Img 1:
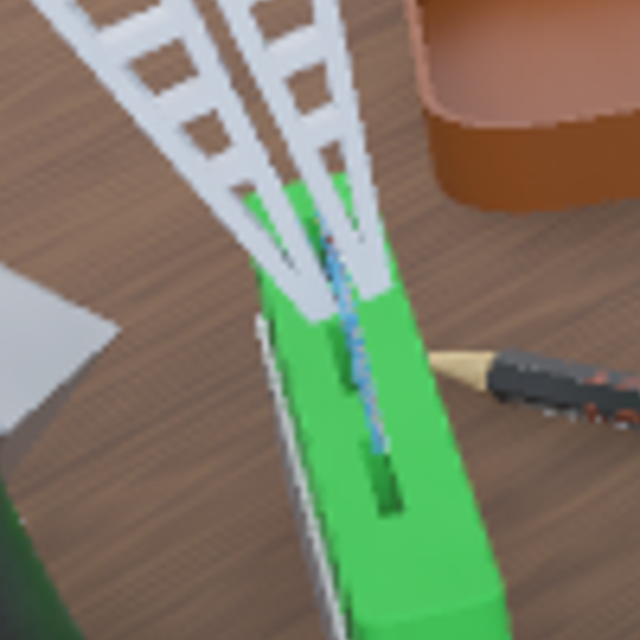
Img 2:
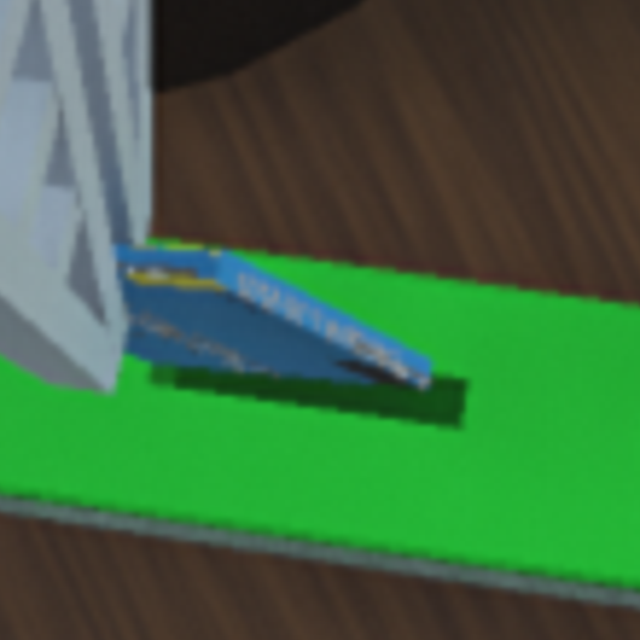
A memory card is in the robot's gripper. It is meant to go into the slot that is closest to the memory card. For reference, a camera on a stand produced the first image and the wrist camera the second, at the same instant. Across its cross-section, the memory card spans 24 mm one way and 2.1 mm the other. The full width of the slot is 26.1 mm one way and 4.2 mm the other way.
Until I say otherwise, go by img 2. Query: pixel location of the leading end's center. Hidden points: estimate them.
(286, 361)
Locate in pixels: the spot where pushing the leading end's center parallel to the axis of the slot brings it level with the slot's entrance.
(307, 381)
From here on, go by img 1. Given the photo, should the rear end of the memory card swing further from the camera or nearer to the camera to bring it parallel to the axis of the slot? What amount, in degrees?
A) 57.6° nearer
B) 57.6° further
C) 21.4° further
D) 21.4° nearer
C
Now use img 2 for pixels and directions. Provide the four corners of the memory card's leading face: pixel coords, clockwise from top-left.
(153, 336), (433, 361), (429, 389), (149, 362)
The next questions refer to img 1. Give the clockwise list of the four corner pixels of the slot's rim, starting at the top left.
(357, 439), (383, 434), (406, 512), (380, 518)
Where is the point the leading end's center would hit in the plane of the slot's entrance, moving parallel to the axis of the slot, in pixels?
(381, 475)
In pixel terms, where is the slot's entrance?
(381, 475)
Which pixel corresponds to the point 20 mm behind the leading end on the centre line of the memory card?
(347, 309)
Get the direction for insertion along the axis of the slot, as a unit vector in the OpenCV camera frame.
[0.15, 0.89, 0.43]
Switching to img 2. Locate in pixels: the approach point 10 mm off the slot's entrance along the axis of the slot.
(293, 368)
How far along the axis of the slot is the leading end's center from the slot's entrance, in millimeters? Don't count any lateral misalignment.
14.6 mm
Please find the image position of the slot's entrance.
(307, 381)
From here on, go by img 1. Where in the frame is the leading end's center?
(367, 393)
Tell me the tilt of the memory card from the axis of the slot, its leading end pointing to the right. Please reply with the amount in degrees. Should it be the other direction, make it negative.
+2.1
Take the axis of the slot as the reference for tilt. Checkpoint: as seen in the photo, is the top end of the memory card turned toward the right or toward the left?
left
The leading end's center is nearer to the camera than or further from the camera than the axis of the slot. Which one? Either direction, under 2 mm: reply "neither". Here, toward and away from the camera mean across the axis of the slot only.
neither
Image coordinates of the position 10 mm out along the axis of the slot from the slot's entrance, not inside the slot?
(371, 419)
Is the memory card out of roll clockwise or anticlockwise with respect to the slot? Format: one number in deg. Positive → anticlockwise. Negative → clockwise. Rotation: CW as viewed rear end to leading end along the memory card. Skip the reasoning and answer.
-0.1
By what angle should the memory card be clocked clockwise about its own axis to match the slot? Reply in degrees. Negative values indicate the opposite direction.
-0.1
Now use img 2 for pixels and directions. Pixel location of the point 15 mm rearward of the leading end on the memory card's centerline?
(188, 316)
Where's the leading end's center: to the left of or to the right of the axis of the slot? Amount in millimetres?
0.0 mm
